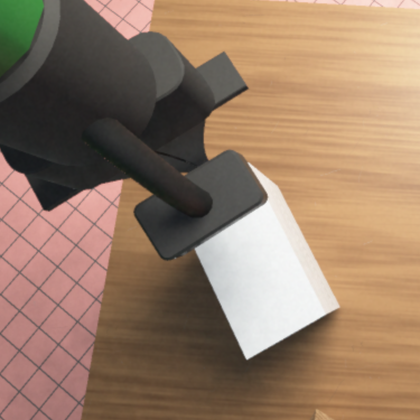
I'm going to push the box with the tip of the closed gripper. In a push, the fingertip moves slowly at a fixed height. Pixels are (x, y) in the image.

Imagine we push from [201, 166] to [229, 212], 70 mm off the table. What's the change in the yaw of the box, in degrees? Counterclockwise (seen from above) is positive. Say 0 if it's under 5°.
0

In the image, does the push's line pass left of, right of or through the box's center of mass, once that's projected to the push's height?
Through it

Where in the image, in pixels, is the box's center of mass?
[264, 259]

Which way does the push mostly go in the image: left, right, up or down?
down
